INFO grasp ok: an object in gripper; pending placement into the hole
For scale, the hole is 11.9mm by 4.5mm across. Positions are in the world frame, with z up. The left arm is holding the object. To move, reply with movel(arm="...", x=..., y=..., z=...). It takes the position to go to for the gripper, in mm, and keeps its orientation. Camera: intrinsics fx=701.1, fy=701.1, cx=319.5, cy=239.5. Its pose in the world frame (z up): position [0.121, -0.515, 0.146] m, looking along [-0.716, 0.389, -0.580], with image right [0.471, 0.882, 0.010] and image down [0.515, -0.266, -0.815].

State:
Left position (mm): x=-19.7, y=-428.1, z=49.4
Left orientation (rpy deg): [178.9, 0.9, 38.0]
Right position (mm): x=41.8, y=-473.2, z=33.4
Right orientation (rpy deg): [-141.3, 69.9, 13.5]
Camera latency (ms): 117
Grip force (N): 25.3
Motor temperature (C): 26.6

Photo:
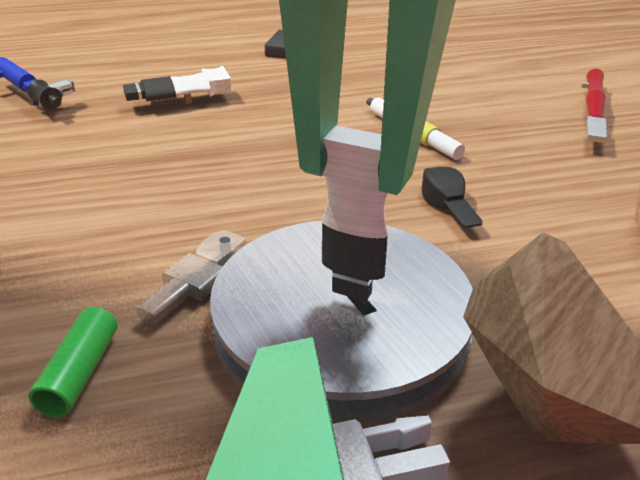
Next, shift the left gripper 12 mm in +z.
movel(arm="left", x=-19.7, y=-428.1, z=61.4)
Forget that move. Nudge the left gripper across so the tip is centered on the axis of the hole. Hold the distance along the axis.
movel(arm="left", x=-19.8, y=-424.8, z=49.4)
